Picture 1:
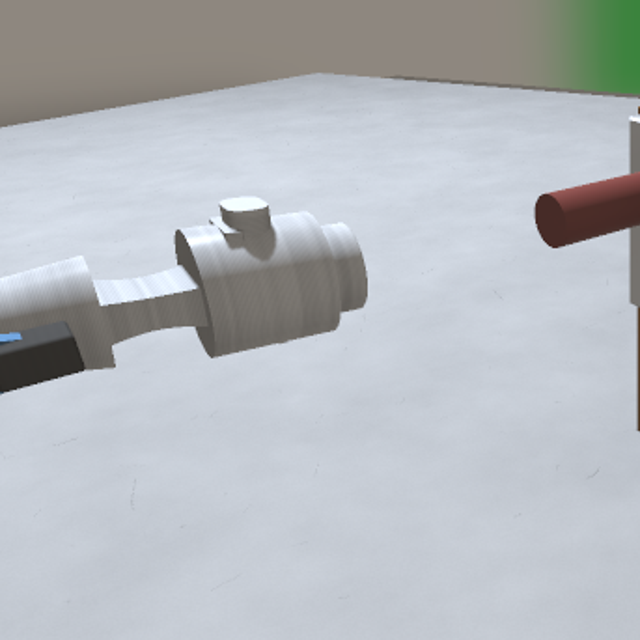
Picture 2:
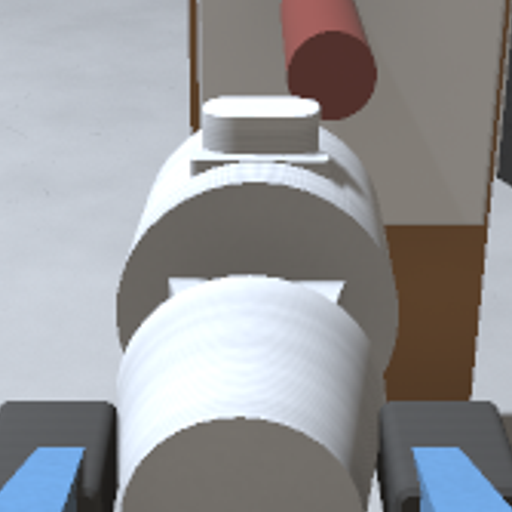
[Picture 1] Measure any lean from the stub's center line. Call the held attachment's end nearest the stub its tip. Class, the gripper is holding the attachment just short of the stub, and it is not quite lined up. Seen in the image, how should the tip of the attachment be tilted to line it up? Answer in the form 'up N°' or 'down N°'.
up 4°
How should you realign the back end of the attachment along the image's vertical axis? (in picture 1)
Tilt it down
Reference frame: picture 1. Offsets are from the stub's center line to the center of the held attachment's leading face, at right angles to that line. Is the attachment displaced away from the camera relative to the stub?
Yes
